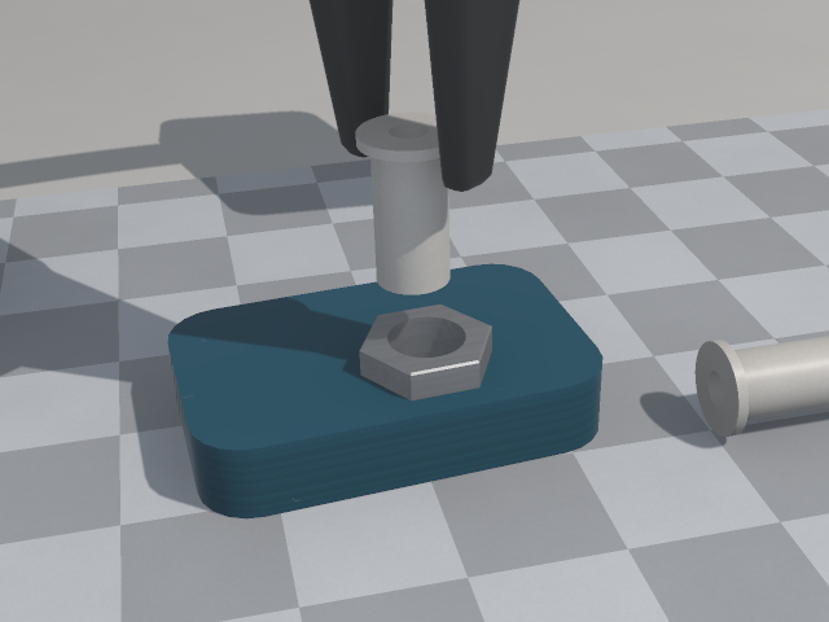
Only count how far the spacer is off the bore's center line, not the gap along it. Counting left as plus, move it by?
-2.2 mm

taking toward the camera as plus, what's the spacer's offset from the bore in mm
-2.3 mm
